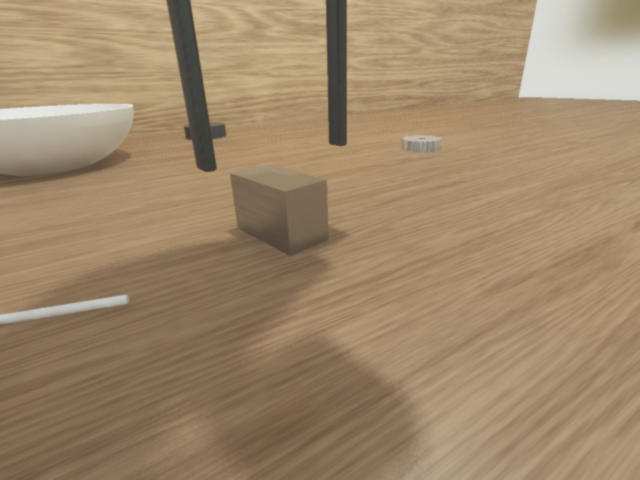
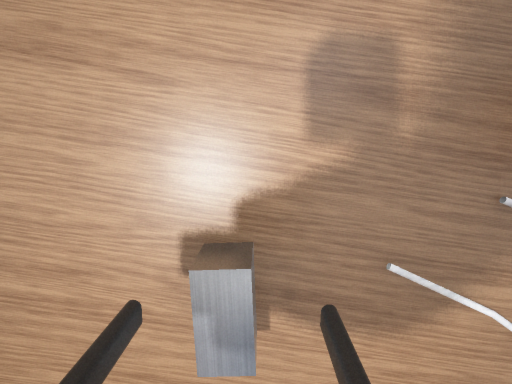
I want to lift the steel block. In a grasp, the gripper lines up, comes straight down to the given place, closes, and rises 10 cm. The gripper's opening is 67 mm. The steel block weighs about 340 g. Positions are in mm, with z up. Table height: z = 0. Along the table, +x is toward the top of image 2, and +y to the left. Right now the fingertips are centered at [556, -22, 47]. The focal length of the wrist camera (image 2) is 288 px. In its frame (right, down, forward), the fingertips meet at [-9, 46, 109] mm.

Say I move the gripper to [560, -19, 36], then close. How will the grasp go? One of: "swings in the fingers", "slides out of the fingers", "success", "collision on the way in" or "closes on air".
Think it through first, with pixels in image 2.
Open fingertips: [144, 288] and [307, 292]
Their height above the table: 36 mm
Way in: clear.
Between the pads: nothing. They close 3 mm short of it.
Answer: closes on air

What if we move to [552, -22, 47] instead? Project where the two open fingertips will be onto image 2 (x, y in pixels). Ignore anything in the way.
[143, 321] and [319, 325]

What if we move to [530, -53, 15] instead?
[234, 323] and [368, 326]

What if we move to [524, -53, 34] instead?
[230, 364] and [383, 368]

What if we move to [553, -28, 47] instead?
[159, 320] and [336, 324]
